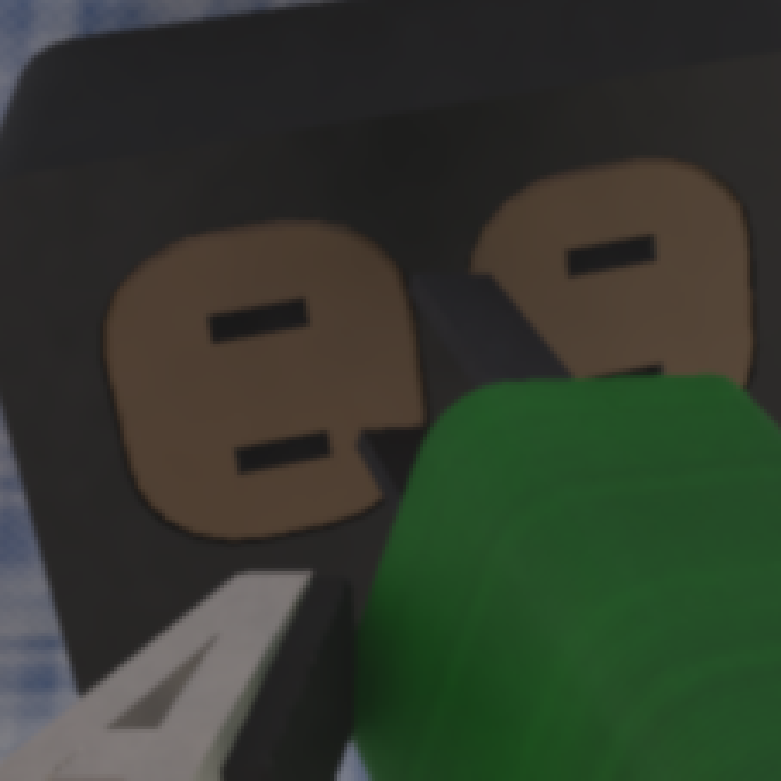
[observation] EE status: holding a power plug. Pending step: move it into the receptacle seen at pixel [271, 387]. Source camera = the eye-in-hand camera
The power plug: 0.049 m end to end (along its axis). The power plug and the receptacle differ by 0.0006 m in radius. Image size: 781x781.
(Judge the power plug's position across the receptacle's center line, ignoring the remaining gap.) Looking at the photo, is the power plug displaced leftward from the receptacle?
No
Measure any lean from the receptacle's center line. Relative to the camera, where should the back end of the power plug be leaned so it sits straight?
Toward the camera
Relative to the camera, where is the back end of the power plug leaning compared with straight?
Away from the camera
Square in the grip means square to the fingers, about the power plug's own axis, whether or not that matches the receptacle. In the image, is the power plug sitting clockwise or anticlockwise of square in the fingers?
clockwise
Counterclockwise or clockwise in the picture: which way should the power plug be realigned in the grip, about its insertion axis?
counterclockwise
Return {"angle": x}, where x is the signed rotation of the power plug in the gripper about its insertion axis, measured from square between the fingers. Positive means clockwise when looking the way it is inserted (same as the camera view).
{"angle": 28}
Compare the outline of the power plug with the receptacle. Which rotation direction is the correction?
Counterclockwise
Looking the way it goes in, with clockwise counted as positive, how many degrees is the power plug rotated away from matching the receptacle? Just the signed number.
+25
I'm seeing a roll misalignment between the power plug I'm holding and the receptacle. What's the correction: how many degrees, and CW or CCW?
25° CCW
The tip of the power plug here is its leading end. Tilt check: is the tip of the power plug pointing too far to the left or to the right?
left
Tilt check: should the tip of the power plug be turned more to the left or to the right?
right
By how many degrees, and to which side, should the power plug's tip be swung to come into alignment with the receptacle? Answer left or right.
18 degrees, right
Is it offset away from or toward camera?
Toward
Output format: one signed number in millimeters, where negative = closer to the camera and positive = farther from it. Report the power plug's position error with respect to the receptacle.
-9
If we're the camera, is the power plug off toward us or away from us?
toward us
